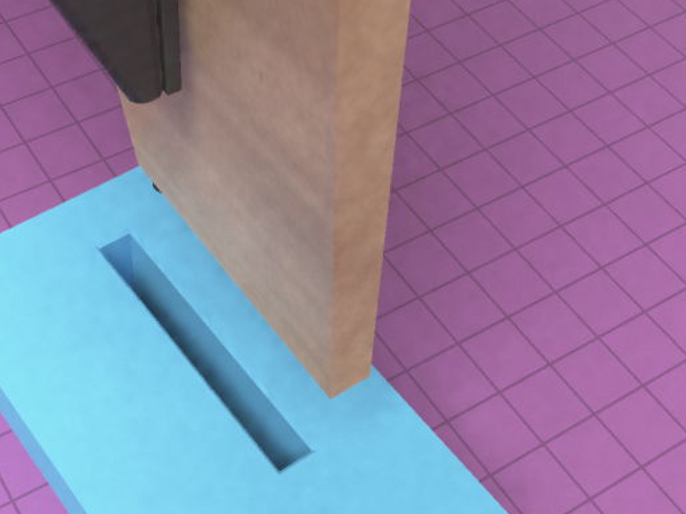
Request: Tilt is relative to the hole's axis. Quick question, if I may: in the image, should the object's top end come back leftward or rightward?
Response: It should come back 10° rightward.
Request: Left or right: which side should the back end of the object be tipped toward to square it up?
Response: Right
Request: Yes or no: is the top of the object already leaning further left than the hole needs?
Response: yes
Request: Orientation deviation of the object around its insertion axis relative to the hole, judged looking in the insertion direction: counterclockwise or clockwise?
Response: clockwise
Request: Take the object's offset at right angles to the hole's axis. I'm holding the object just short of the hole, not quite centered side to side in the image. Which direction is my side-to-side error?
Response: Rightward.
